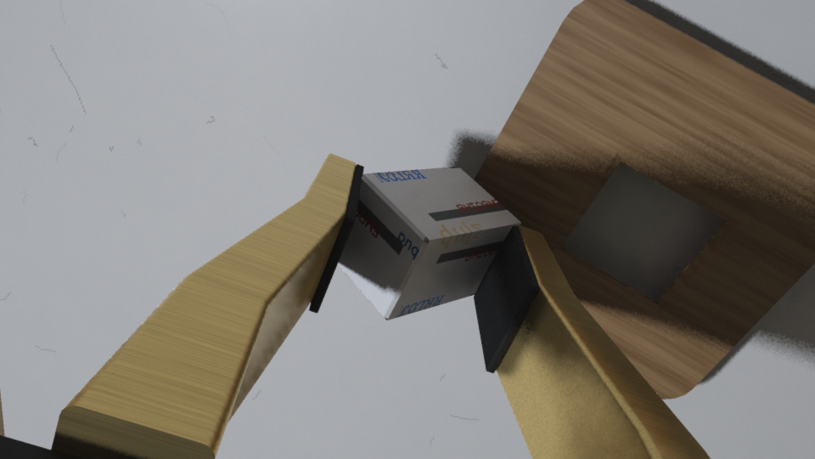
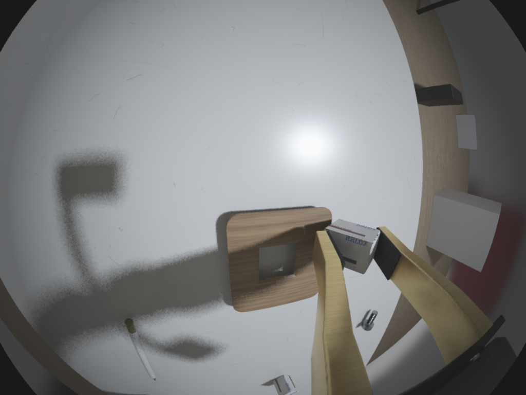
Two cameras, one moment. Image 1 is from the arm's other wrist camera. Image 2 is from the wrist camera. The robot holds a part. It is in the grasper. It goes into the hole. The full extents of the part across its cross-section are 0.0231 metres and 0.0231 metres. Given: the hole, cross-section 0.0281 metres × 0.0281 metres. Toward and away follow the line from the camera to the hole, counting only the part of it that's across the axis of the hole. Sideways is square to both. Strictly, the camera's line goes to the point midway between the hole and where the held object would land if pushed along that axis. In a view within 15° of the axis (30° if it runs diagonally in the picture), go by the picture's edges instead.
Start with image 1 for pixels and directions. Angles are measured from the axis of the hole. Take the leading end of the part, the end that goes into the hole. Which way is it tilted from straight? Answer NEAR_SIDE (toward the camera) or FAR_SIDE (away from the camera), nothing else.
FAR_SIDE

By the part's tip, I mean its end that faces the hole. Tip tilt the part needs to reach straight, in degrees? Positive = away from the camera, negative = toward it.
-9°

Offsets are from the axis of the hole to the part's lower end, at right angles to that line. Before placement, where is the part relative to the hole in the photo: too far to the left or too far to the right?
It's too far to the left.

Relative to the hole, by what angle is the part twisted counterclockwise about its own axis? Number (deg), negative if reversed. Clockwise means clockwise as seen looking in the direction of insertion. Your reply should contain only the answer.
+1

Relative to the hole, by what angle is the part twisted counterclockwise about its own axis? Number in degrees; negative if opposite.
+1

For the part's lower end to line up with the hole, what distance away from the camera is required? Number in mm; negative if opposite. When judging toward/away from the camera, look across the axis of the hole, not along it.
-9

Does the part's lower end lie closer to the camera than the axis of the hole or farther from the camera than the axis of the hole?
farther

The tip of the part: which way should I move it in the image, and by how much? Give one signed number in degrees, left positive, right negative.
27°

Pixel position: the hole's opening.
[639, 237]

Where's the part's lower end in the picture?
[470, 229]

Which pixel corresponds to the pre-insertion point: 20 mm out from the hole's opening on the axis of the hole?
[634, 276]

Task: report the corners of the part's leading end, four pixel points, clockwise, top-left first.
[460, 170], [519, 222], [479, 288], [426, 235]

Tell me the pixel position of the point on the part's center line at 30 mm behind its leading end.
[387, 245]

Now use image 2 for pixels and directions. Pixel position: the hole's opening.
[278, 263]

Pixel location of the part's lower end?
[329, 237]

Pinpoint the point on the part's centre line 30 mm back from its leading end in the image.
[367, 250]

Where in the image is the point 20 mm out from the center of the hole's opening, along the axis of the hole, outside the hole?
[289, 278]

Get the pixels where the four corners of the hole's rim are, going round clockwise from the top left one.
[259, 248], [297, 243], [294, 275], [259, 281]

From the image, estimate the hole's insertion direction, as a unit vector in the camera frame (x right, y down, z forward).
[-0.28, -0.21, 0.94]

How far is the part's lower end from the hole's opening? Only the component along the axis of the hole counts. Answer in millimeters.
7 mm

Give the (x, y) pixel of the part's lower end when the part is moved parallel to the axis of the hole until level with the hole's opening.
[324, 234]

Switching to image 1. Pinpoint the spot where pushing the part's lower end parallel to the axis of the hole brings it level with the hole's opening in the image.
[476, 218]
